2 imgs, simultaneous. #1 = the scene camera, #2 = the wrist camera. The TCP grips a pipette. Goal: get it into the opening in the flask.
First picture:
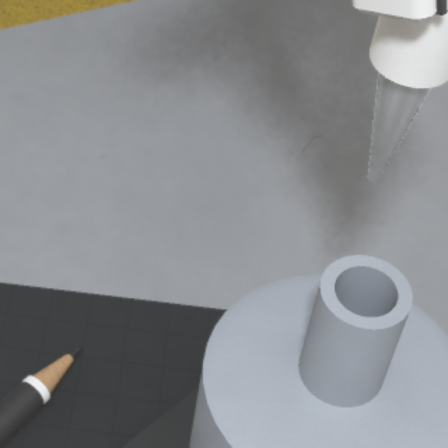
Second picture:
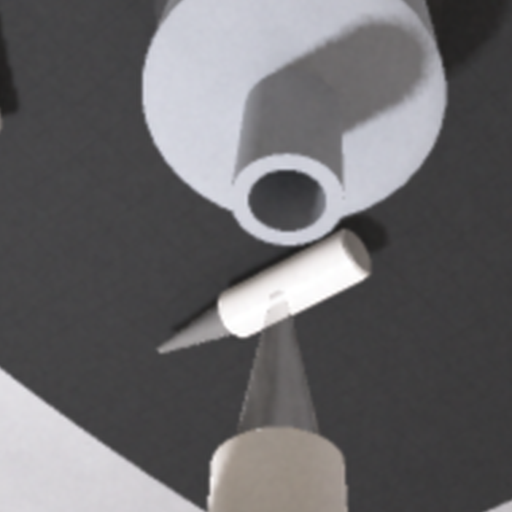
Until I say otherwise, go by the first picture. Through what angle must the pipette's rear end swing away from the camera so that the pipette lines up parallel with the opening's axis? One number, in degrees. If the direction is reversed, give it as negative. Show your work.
Tip at [373, 178]
30 mm back along its center line: [408, 70]
If it were straight, that would be at [404, 73]
The difference has a component of 4.0 px away from the camera
At about 3.35 px/mm, that's 4.0 / 3.35 = 1.2 mm
Its rear end leans asin(1.2 / 30) = 2° that way, so its tip points towards the camera
Answer: -2

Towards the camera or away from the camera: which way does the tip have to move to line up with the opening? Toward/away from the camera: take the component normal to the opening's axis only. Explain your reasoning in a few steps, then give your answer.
The first picture: tip at [373, 178], opening at [366, 291]
The second picture: tip at [278, 295], opening at [287, 201]
Let g be the gap along the axis, d the offset away from the first picture's camera, and s the offset to the right in the first picture
s ≈ -5.8 mm
In the first picture it looks 23.2 mm out along the axis: 0.64 g + 0.77 d + 0.01 s = 23.2
In the second picture it looks 14.7 mm out along the axis: 0.6 g - 0.39 d + 0.7 s = 14.7
Solving: g = 33.0 mm, d = 2.7 mm
Answer: towards

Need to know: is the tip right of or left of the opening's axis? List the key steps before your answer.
Tip at [373, 178], opening at [366, 291]
Gap along the axis ≈ 33.1 mm
Pushed straight in, it lands at [344, 274]
Its miss has a component of 25.3 px left
Scale that way ≈ 4.38 px/mm
Offset = 25.3 / 4.38 = 5.8 mm
Answer: left

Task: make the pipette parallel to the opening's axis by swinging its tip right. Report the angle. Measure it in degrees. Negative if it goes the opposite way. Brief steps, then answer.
Tip at [373, 178]
30 mm back along its center line: [408, 70]
If it were straight, that would be at [404, 73]
The difference has a component of 3.0 px right
At about 5.22 px/mm, that's 3.0 / 5.22 = 0.6 mm
Its rear end leans asin(0.6 / 30) = 1° that way, so its tip points left
Answer: 1
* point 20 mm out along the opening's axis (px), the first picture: [384, 235]
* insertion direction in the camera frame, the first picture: [-0.08, 0.67, 0.74]
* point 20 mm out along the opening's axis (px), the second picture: [282, 271]
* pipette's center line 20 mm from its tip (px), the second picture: [278, 393]
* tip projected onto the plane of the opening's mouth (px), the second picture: [286, 173]
